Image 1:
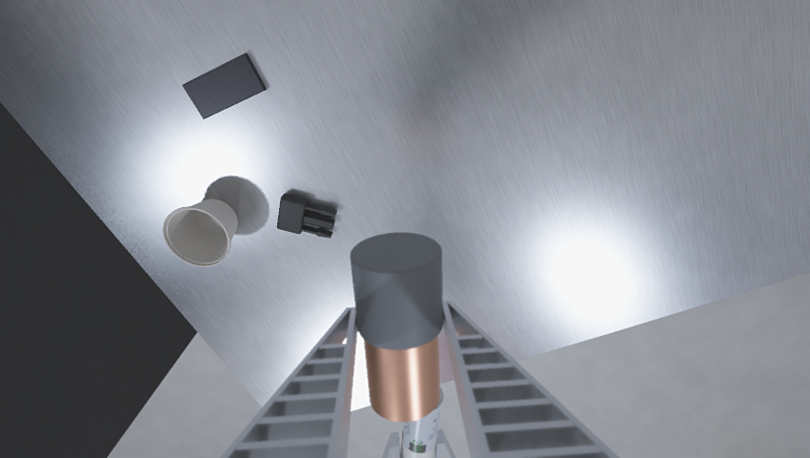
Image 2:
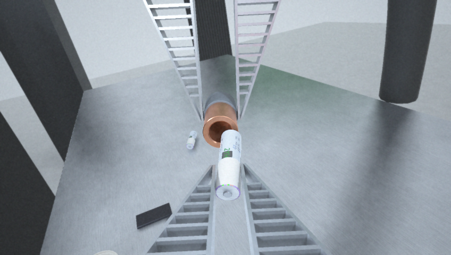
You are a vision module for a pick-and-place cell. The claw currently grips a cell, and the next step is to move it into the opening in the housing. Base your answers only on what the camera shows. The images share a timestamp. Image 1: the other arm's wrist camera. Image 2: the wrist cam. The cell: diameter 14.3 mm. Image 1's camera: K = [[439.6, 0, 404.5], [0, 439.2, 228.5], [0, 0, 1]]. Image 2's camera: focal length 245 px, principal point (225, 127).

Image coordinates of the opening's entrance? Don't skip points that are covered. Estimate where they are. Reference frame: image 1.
(404, 394)
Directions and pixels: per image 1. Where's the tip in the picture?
(424, 393)
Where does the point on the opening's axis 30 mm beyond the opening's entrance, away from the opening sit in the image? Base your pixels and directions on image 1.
(408, 454)
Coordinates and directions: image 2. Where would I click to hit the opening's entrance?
(220, 132)
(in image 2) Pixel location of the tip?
(231, 137)
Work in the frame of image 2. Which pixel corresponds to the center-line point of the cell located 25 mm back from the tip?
(229, 161)
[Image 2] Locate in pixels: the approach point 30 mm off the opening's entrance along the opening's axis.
(220, 153)
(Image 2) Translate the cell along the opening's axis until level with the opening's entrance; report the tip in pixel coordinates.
(231, 135)
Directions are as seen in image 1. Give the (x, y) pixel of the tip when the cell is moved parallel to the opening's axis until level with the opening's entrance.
(424, 388)
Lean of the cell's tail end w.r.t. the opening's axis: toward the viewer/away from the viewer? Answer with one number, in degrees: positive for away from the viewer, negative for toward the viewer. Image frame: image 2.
12
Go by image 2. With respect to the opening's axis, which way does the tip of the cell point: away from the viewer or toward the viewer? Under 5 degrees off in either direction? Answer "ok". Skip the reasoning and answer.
Toward
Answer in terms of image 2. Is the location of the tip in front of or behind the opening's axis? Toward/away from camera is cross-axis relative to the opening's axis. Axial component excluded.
Behind
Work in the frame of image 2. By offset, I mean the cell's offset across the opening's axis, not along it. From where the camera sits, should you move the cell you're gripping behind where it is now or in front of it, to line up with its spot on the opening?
In front
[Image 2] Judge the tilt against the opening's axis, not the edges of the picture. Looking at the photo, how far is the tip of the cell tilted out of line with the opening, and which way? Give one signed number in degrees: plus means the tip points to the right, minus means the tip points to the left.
5°
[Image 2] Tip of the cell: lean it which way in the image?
Left
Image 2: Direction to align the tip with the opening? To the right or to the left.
Left
